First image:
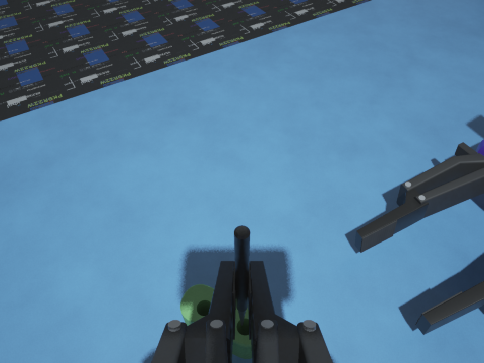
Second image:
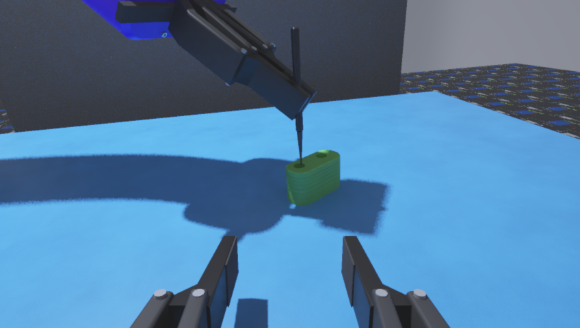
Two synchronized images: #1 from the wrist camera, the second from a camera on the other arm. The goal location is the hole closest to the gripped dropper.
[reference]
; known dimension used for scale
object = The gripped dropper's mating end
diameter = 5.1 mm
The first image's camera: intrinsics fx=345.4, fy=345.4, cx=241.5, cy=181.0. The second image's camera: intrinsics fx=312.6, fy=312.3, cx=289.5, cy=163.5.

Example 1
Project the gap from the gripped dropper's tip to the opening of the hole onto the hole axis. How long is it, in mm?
0.2 mm

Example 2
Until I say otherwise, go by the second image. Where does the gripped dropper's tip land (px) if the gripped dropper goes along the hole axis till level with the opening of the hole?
[301, 164]

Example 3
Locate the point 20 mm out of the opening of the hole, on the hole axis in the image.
[298, 144]

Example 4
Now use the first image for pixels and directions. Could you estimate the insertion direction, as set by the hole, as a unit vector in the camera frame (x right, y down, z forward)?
[0.00, 0.64, 0.77]

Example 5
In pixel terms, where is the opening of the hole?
[245, 326]

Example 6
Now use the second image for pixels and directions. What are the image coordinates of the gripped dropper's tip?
[301, 164]

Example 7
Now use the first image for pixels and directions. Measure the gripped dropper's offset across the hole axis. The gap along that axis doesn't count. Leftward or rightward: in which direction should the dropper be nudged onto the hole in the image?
Rightward

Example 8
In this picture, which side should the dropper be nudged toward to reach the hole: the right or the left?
It should be nudged toward the right.

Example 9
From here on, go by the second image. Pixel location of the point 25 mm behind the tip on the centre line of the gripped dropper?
[299, 138]

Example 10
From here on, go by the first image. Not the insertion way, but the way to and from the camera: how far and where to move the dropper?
1.2 mm closer to the camera

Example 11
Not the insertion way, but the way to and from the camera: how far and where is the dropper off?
1.2 mm too far from the camera

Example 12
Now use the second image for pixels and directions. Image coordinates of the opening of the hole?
[299, 165]

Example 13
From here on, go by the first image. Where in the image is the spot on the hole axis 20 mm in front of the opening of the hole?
[245, 315]

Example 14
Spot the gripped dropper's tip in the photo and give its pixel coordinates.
[241, 324]

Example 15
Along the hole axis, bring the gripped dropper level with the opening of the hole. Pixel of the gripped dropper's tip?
[241, 324]
